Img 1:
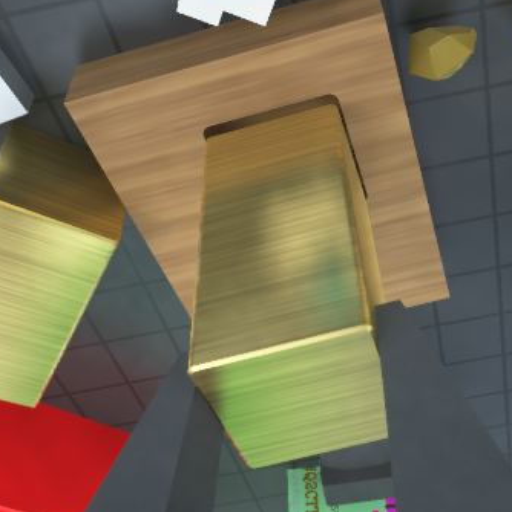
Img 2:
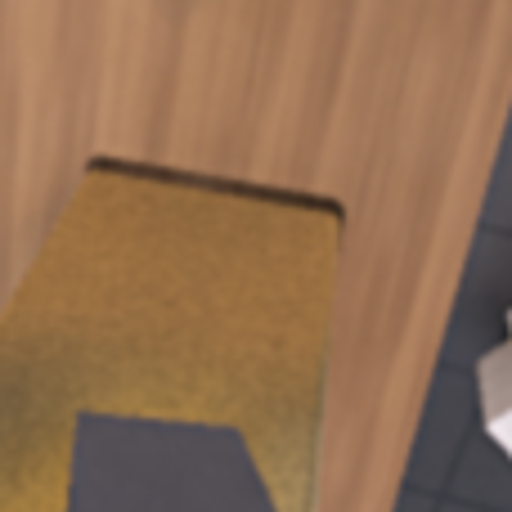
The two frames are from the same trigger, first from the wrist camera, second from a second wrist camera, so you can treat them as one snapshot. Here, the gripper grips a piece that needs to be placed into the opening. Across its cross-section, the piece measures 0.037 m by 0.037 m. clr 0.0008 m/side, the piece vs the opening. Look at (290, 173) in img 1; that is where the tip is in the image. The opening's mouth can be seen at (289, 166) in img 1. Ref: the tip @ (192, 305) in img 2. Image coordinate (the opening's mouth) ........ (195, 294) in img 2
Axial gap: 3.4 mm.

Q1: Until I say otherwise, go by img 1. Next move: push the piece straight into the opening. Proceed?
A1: Yes. It's lined up and straight, so guide it straight in.
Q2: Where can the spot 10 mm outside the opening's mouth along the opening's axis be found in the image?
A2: (290, 187)
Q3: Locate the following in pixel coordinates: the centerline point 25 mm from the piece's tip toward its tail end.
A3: (293, 229)
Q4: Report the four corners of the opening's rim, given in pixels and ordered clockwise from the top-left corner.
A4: (200, 128), (336, 91), (369, 201), (247, 232)
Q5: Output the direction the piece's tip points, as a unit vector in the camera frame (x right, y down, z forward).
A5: [-0.10, -0.68, 0.73]
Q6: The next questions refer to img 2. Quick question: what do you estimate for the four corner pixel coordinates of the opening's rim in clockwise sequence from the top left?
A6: (86, 151), (349, 200), (296, 426), (60, 378)
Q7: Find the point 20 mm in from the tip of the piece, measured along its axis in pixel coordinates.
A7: (172, 370)
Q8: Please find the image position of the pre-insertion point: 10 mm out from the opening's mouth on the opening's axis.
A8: (186, 323)
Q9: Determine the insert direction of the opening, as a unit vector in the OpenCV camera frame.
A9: [0.19, -0.47, 0.86]
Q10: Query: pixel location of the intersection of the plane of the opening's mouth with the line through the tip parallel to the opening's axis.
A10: (195, 295)
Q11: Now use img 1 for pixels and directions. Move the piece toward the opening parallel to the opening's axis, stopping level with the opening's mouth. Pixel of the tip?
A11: (289, 166)
